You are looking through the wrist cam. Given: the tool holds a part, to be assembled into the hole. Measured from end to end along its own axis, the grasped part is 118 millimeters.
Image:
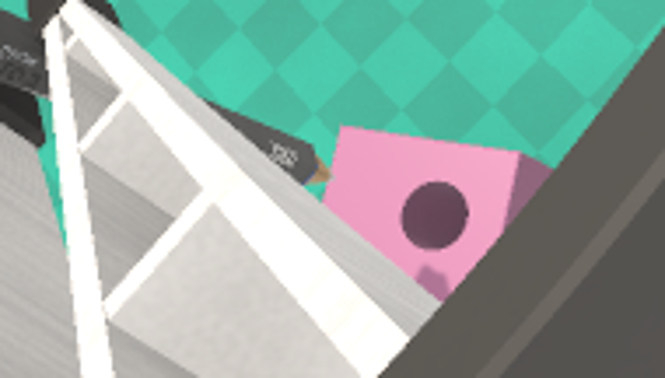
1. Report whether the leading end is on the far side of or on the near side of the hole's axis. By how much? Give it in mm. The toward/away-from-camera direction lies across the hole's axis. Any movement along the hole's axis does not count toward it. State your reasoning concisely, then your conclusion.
Leading end at (333, 178), hole at (434, 215)
Gap along the axis ≈ 39.2 mm
Pushed straight in, it lands at (407, 204)
Its miss has a component of 29.0 px to the far side
Scale that way ≈ 4.74 px/mm
Offset = 29.0 / 4.74 = 6.1 mm
Answer: Far side, 6.1 mm
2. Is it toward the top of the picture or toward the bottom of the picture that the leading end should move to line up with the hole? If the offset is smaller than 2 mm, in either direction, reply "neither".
neither
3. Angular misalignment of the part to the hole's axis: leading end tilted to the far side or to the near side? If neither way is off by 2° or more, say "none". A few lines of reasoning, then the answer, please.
If it were straight, the part would be seen about 24° from end-on
It's seen about 25° from end-on
Its back end leans 25 - 24 = 1° to the far side, so its leading end points to the near side
Answer: none
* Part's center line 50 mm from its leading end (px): (196, 125)
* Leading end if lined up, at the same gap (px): (363, 191)
